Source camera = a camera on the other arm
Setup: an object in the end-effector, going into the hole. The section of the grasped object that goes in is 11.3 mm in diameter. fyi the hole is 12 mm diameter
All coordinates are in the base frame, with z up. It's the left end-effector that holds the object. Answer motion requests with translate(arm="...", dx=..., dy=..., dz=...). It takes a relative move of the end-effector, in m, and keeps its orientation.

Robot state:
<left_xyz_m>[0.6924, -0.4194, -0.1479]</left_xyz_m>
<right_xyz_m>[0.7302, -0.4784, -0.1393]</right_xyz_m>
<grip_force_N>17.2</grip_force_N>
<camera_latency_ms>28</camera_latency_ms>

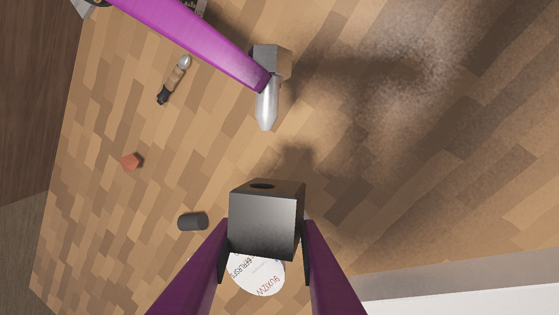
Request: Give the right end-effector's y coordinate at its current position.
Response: -0.4784 m
